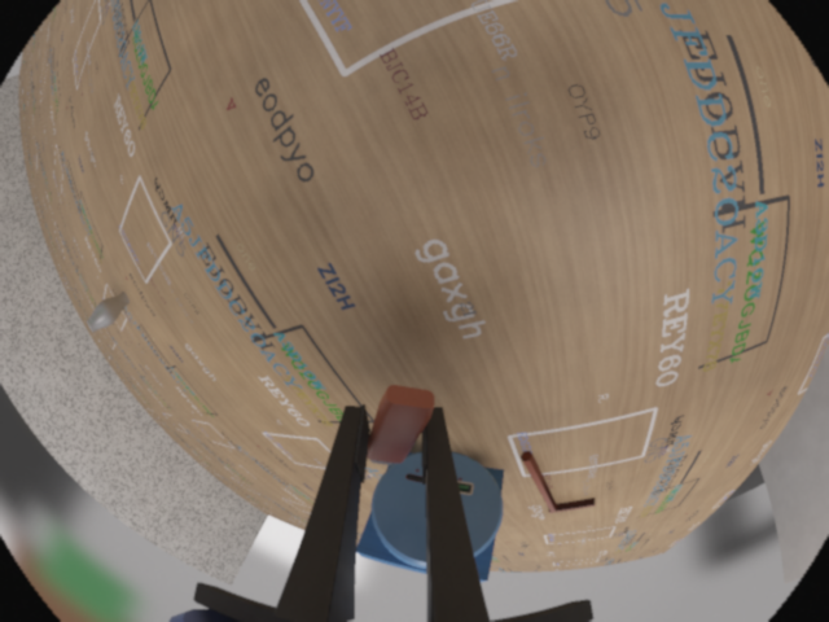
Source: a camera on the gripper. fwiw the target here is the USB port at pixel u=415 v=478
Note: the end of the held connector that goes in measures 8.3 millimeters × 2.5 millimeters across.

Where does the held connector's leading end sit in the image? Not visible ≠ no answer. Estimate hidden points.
x=381, y=461
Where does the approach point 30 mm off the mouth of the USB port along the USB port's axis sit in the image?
x=415, y=449
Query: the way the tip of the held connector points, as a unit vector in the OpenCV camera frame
[-0.25, 0.75, 0.61]
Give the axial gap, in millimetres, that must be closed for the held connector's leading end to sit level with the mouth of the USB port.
38 mm
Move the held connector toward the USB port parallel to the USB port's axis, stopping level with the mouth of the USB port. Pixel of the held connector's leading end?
x=389, y=496
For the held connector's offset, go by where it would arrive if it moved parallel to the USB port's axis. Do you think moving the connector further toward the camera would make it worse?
Yes
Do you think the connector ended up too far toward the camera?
Yes
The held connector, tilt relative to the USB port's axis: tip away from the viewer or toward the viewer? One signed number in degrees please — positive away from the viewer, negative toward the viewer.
6
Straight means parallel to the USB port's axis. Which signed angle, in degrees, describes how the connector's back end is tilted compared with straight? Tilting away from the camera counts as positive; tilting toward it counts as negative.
-6°
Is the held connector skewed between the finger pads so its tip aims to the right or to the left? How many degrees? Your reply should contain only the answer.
Left, 14 degrees
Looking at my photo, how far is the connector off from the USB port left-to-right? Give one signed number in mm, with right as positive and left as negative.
-13 mm
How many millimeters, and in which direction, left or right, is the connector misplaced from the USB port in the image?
13 mm, left
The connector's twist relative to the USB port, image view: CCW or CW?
CCW
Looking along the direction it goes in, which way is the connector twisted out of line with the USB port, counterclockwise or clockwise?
It's twisted 15° counterclockwise out of line.
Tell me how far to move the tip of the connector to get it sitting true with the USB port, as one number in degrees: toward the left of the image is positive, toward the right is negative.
-14°
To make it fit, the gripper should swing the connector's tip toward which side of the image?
Right
